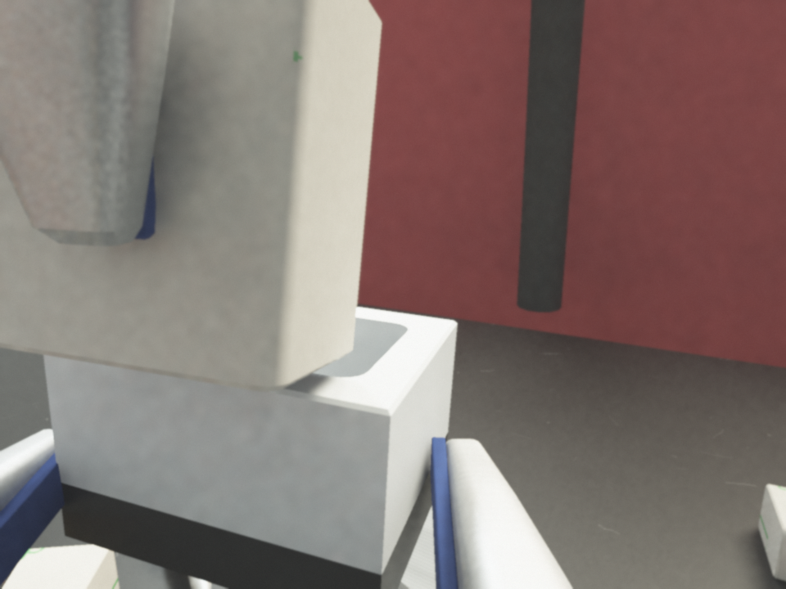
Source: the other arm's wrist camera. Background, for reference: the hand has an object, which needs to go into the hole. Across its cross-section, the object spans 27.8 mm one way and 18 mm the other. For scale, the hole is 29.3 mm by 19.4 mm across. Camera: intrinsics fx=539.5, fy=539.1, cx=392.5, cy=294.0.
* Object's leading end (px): (181, 348)
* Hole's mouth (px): (275, 330)
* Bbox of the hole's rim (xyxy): [114, 297, 413, 381]
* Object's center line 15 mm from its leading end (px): (191, 181)
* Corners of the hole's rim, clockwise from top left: (114, 336), (219, 297), (413, 325), (358, 381)
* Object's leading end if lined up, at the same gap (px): (274, 304)
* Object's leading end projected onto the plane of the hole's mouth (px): (183, 381)
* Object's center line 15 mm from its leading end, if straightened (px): (173, 180)
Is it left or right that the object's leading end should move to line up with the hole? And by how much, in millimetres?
Right, 9 mm
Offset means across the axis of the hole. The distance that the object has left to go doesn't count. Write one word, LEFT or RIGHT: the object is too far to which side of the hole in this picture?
LEFT
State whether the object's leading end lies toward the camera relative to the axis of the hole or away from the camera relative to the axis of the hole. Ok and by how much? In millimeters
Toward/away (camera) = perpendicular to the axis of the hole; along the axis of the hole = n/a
Toward, 14 mm
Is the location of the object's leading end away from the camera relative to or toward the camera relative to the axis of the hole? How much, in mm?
Toward, 14 mm
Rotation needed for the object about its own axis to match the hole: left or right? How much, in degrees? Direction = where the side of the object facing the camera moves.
Left, 3 degrees
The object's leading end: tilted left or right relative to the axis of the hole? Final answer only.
Left
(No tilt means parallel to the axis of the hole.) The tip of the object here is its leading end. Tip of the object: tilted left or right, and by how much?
Left by 5°
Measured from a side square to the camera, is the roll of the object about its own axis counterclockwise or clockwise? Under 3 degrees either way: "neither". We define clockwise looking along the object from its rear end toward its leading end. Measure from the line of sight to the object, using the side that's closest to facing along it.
Clockwise
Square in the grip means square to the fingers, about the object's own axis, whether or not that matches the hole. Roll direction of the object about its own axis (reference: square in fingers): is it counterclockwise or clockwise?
Clockwise
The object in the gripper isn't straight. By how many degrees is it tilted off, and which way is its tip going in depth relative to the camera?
8°, tip toward the camera
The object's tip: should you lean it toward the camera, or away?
away
